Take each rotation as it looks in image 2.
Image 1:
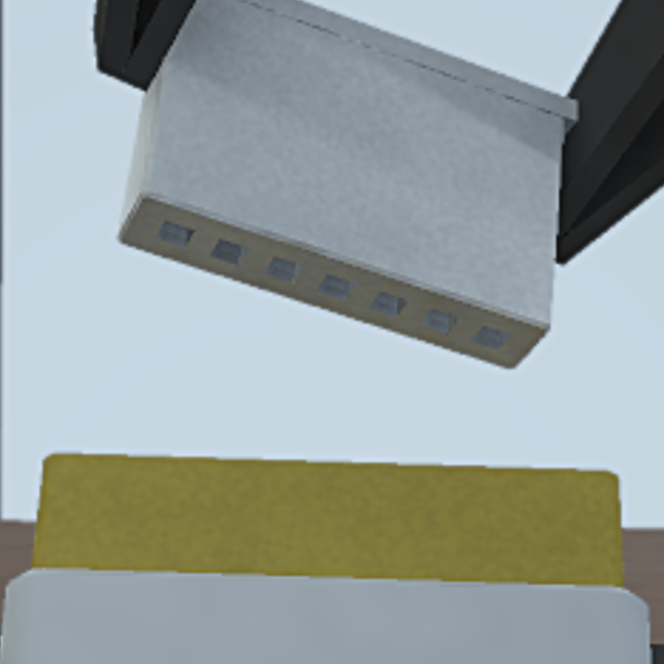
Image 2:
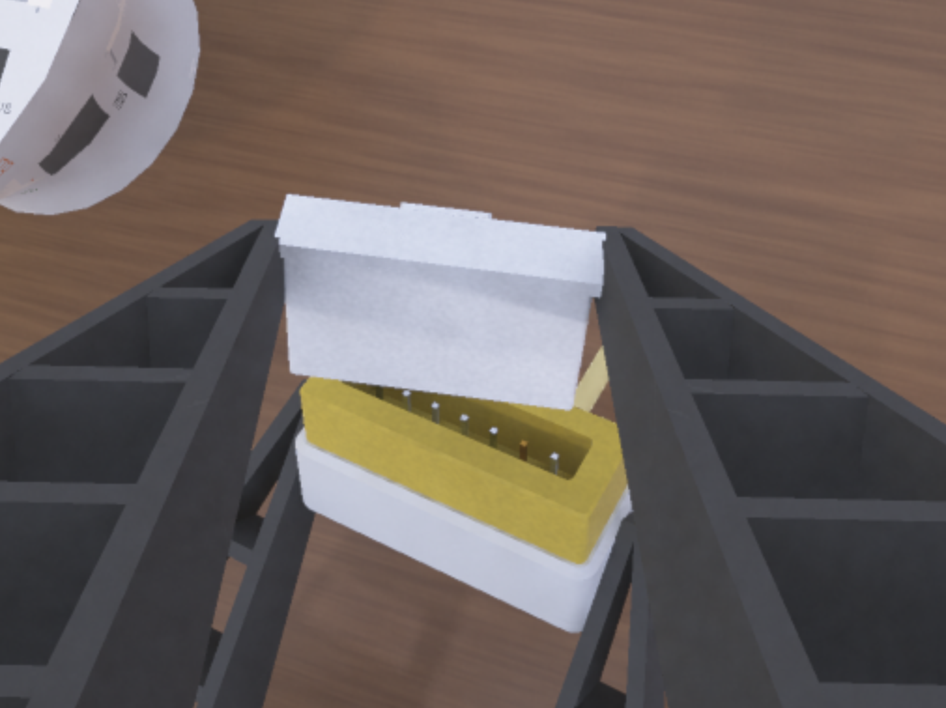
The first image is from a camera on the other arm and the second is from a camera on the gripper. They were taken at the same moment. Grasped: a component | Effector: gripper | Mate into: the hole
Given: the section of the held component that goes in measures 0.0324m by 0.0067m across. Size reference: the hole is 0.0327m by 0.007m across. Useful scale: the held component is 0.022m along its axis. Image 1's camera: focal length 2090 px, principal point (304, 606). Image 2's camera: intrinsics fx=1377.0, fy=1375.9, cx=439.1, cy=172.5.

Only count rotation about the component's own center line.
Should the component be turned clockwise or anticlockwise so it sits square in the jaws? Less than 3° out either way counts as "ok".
anticlockwise
